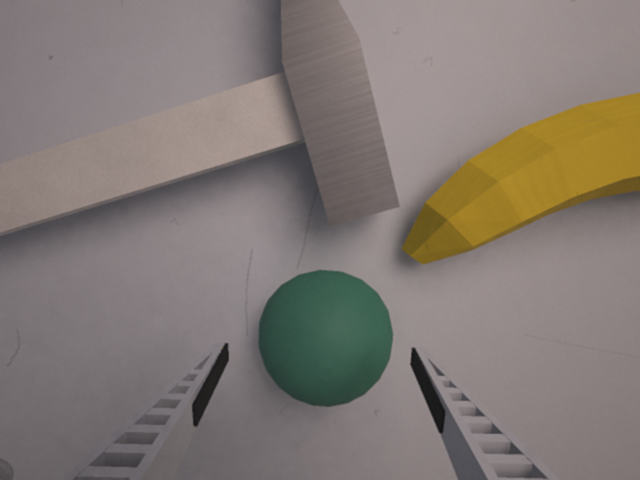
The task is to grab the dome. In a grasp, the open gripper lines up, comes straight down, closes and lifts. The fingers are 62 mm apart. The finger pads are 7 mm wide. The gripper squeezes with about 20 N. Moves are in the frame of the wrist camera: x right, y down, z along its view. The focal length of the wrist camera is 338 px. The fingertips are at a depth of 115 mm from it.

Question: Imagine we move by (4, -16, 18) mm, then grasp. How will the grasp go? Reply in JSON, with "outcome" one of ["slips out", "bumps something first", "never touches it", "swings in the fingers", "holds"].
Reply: {"outcome": "never touches it"}

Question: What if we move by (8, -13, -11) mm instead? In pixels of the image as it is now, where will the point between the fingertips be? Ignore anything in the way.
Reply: (346, 322)

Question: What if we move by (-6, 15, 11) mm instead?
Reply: (304, 383)

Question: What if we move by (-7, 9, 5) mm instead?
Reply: (300, 374)

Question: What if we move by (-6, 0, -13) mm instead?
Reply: (301, 367)

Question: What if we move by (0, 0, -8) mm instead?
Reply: (319, 362)

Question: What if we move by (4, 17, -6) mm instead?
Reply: (332, 412)
